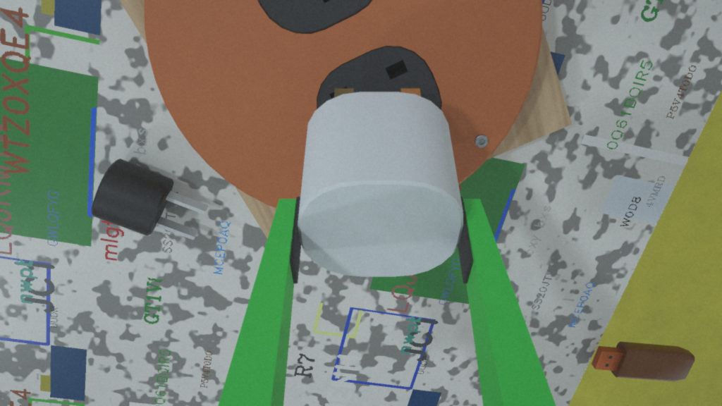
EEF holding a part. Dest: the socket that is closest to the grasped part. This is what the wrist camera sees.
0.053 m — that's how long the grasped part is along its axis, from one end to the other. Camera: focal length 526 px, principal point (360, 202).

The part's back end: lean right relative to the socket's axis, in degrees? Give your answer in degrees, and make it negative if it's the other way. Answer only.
-3.5
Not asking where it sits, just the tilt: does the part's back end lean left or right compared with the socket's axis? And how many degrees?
Left, 3.5°
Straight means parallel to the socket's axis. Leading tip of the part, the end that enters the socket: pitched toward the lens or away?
Toward the lens
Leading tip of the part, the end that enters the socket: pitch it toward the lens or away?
Away
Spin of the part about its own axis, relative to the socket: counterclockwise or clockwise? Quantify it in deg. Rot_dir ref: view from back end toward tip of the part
Clockwise, 24.8°
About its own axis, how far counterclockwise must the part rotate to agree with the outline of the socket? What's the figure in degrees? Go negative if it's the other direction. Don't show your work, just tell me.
24.8
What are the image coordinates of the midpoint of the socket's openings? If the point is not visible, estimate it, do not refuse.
(379, 106)
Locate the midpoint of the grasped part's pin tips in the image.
(376, 114)
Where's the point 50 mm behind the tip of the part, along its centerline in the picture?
(379, 226)
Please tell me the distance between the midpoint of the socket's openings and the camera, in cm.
19.5 cm
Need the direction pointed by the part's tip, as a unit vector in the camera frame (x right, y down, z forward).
[0.00, -0.75, 0.66]
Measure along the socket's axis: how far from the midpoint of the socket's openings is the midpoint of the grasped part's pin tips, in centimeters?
0.90 cm
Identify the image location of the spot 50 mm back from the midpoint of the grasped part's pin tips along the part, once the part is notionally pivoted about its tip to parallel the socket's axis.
(382, 167)
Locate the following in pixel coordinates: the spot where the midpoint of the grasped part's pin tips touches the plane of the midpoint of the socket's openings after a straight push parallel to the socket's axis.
(375, 107)
